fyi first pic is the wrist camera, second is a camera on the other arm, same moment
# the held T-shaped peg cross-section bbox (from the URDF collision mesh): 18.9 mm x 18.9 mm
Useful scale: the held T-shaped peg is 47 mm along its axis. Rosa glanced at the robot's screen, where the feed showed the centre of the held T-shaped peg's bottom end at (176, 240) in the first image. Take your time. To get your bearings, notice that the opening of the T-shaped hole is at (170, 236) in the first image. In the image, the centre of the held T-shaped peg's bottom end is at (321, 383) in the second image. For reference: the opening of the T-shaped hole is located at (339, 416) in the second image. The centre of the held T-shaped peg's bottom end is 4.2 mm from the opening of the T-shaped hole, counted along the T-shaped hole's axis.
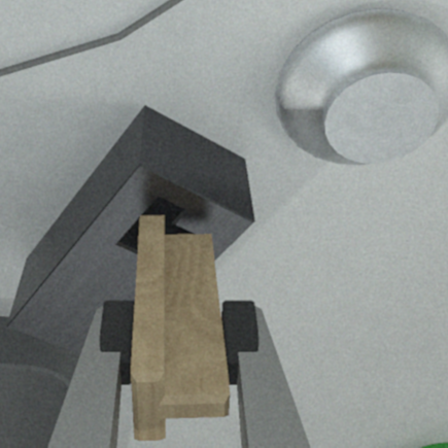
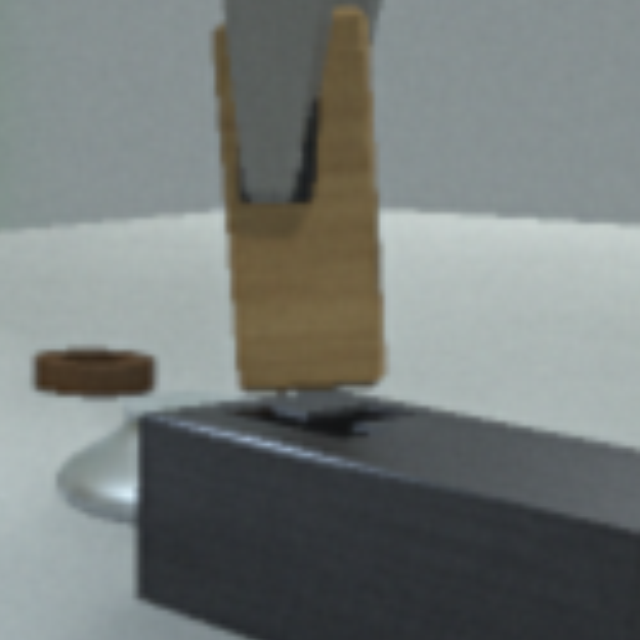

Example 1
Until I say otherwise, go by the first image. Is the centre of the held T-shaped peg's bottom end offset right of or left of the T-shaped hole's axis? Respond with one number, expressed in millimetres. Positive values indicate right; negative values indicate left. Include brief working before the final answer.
Tip at (176, 240), T-shaped hole at (170, 236)
Gap along the axis ≈ 4.2 mm
Pushed straight in, it lands at (176, 229)
Its miss has a component of 6.0 px right
Scale that way ≈ 3.59 px/mm
Offset = 6.0 / 3.59 = 1.7 mm
Answer: 1.7
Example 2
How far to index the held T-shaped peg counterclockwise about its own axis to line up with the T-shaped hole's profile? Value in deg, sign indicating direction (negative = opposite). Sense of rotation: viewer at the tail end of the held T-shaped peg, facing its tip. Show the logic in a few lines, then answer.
Across its tip, its midline runs from (145, 241) to (206, 240)
Matched to the T-shaped hole, that would run from (150, 227) to (201, 253)
So it's rolled about 34° counterclockwise
Answer: -34
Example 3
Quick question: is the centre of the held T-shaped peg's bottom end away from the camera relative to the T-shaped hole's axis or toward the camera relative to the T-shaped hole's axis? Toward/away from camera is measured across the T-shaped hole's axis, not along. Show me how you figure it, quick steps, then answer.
The first image: tip at (176, 240), T-shaped hole at (170, 236)
The second image: tip at (321, 383), T-shaped hole at (339, 416)
Let g be the gap along the axis, d the offset away from the first image's camera, and s the offset to the right in the first image
s ≈ 1.7 mm
In the first image it looks 1.0 mm out along the axis: 0.74 g + 0.67 d = 1.0
In the second image it looks -2.7 mm across the axis (right is positive): 0.98 d + 0.18 s = -2.7
Solving: g = 4.1 mm, d = -3.1 mm
Answer: toward
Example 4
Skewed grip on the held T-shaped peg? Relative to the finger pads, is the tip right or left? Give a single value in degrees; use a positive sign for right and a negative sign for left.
-1
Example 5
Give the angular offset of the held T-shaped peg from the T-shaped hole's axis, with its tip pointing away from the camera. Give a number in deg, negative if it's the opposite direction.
7
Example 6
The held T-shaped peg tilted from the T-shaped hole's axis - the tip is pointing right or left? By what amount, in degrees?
left, 1 degree
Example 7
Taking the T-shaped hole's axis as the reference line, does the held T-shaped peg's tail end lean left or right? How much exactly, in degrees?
right, 1 degree
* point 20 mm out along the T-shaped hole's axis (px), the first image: (168, 299)
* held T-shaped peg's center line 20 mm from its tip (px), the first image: (177, 299)
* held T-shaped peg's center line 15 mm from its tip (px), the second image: (315, 271)
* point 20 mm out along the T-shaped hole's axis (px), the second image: (348, 267)
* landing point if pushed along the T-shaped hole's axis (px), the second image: (320, 413)
